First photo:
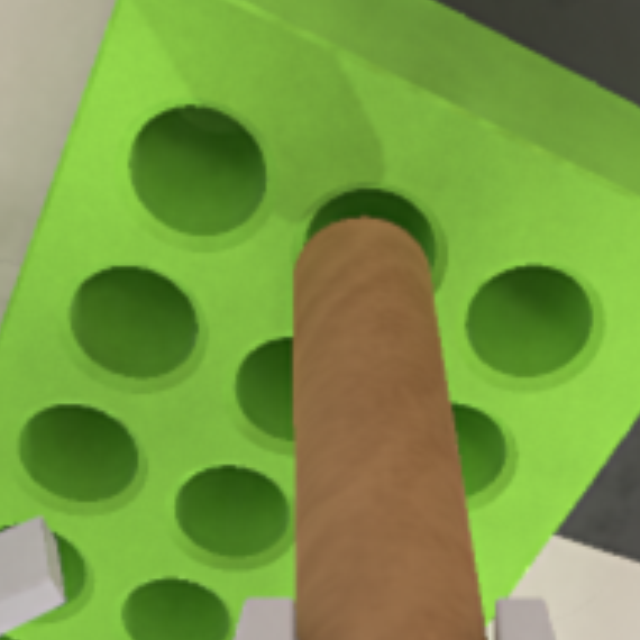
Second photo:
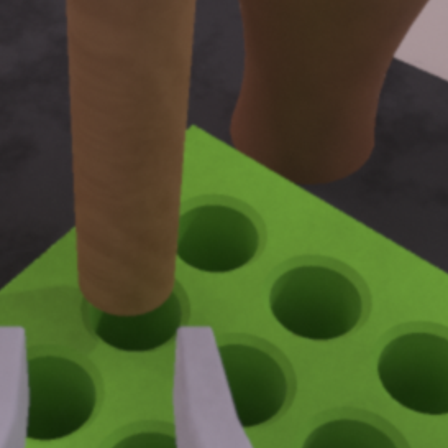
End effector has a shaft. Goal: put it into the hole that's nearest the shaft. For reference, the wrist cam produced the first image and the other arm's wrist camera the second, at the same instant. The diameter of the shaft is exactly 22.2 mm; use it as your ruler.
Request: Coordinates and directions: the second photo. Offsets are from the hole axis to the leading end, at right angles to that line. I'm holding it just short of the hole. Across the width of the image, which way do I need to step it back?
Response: To the right.

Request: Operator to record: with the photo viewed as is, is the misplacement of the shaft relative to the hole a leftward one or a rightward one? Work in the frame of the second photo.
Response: Leftward

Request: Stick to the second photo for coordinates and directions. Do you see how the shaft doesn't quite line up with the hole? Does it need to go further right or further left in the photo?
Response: It needs to go further right.

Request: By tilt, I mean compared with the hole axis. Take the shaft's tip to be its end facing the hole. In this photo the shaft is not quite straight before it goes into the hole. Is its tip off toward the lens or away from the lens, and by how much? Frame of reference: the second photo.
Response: Toward the lens, 3°
